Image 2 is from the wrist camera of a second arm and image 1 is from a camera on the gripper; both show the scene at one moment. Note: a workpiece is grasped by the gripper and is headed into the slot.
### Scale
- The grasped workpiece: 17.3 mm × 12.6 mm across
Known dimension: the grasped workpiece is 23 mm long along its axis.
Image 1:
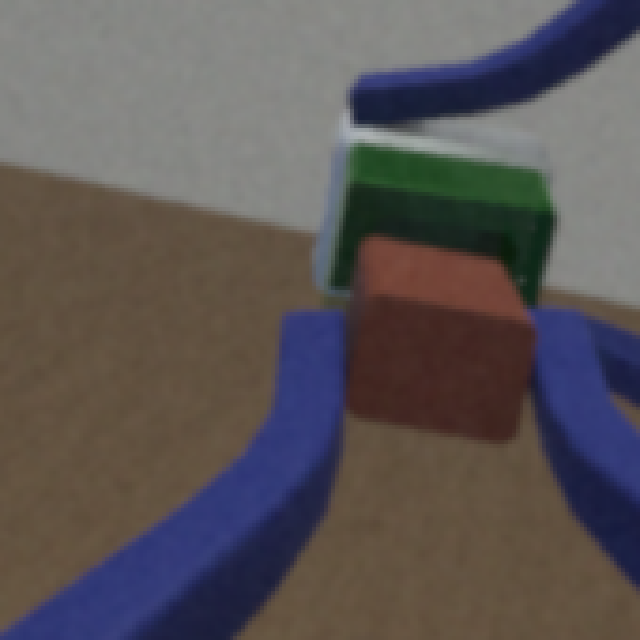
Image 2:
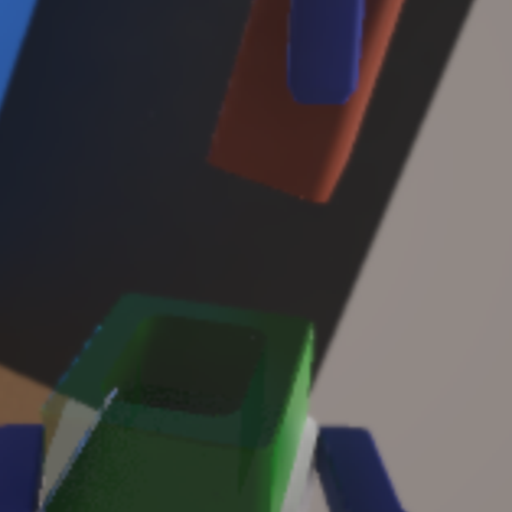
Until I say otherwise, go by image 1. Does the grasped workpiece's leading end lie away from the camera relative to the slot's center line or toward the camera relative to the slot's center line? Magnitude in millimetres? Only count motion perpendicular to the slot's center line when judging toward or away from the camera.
Toward, 9.4 mm

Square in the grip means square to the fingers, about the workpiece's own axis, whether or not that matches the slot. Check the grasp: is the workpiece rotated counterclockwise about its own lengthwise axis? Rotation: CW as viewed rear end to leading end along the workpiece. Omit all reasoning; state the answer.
No

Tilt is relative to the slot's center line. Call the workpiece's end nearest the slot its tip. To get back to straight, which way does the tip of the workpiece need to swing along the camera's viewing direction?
Toward the camera

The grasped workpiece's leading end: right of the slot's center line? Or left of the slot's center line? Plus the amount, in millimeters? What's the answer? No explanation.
Left, 2.2 mm

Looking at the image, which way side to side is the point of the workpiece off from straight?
Left
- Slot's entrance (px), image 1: (438, 274)
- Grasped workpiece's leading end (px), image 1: (424, 301)
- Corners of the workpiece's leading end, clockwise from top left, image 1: (362, 234), (508, 263), (485, 368), (339, 340)
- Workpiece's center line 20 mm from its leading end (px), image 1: (439, 359)
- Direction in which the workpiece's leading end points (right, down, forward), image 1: [-0.06, -0.05, 1.00]
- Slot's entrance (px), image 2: (187, 361)
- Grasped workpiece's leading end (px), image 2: (280, 159)
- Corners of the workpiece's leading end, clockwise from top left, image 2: (243, 119), (349, 156), (324, 206), (202, 162)
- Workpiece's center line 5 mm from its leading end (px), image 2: (294, 115)
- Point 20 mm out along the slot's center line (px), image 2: (191, 192)
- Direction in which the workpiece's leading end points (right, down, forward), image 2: [-0.25, 0.90, 0.37]
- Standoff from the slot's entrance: 22.9 mm
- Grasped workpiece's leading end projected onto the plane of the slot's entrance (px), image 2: (270, 351)
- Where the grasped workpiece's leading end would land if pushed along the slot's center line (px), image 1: (415, 213)

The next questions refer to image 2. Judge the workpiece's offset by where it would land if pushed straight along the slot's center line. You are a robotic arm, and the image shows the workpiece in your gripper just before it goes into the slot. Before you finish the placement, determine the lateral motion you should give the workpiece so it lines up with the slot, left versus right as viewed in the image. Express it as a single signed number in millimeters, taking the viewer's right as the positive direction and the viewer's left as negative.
-9.1 mm

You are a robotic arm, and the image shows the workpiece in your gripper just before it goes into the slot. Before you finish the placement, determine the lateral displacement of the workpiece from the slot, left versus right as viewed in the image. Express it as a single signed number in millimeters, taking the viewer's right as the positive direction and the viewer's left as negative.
+9.1 mm

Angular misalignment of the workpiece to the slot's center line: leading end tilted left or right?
Left

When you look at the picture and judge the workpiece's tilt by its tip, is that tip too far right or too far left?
The tip is too far left.
